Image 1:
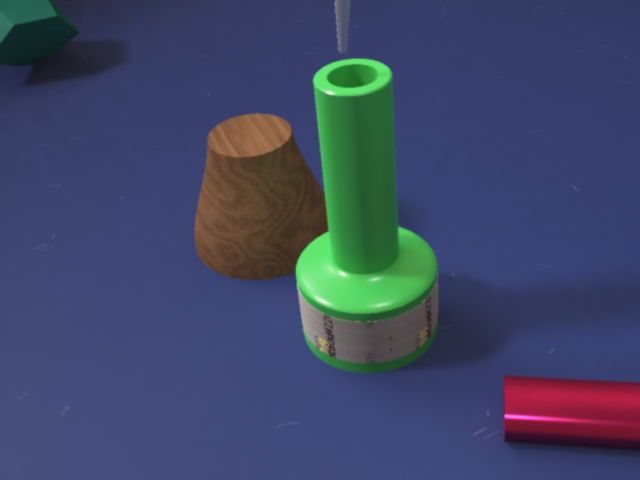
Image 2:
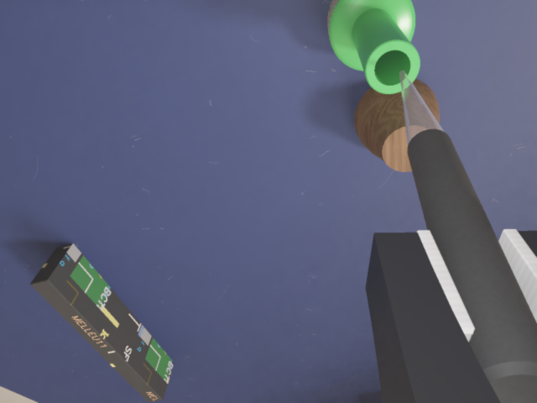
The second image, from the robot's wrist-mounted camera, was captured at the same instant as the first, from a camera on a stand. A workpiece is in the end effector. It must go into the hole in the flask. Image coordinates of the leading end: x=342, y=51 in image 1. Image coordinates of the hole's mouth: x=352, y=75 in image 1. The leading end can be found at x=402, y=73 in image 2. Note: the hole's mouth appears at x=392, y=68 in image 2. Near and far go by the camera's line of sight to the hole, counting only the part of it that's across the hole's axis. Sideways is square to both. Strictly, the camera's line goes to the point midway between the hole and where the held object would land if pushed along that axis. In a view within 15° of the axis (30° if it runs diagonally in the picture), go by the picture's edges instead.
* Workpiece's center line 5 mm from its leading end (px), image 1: x=342, y=31
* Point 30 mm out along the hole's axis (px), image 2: x=409, y=100
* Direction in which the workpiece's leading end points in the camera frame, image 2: [0.13, -0.59, 0.80]
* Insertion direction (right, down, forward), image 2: [0.06, -0.60, 0.80]
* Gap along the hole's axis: 7.0 mm
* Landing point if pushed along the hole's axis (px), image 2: x=398, y=66
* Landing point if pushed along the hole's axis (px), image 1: x=344, y=78
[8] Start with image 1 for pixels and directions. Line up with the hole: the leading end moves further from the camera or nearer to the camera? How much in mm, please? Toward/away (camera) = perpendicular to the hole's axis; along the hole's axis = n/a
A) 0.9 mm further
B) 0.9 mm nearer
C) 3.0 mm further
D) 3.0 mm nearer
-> A
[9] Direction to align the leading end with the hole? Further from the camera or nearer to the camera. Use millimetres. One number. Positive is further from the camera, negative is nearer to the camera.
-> +0.9
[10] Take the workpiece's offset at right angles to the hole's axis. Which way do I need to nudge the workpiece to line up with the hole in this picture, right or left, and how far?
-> Right, 1.9 mm
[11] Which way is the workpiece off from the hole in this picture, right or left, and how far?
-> Left, 1.9 mm
